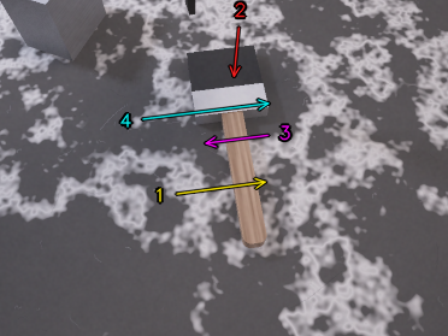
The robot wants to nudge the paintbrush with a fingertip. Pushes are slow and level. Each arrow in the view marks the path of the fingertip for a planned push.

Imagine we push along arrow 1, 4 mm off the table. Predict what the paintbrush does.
It slides, and turns counterclockwise by about 15° (seen from above).

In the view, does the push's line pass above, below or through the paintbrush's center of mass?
Below it

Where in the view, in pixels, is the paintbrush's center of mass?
(231, 113)
